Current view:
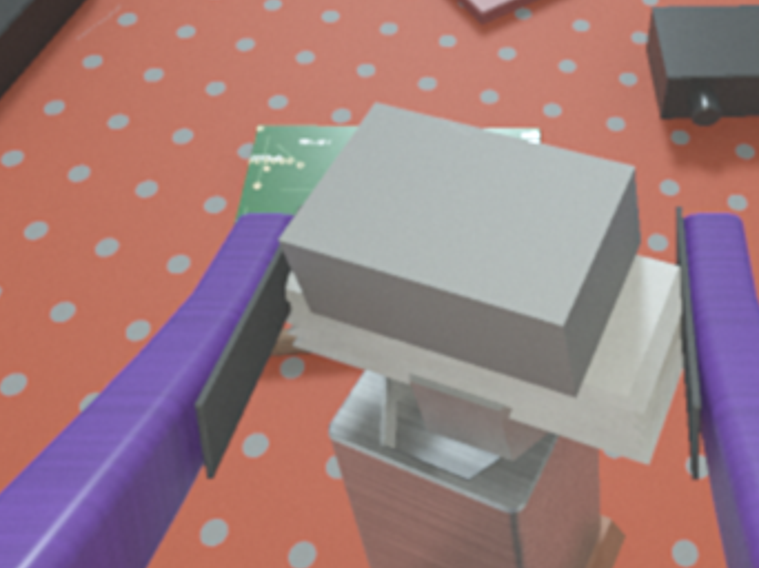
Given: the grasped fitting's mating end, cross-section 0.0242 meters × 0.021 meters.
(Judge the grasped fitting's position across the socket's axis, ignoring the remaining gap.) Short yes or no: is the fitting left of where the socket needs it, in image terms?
No
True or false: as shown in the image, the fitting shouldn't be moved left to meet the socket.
False
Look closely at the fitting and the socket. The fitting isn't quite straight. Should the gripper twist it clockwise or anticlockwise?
clockwise
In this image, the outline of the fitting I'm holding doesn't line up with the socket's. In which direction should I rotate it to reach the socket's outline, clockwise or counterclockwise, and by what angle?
Clockwise, 2°.
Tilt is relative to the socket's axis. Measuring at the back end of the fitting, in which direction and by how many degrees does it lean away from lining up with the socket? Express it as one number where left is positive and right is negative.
+4°
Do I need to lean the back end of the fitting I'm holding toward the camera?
No.
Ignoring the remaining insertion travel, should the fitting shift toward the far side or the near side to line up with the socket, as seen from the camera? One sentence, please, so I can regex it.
It should shift toward the far side.
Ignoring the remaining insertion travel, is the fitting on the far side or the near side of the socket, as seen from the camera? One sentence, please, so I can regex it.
It is on the near side.
